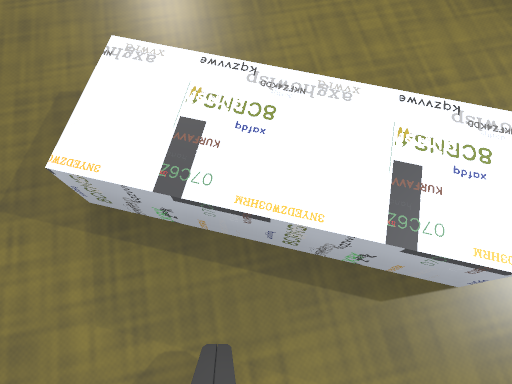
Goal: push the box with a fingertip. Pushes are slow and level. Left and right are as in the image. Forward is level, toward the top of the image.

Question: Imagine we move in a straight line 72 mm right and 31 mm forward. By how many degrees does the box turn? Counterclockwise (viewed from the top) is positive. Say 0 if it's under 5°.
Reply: 8
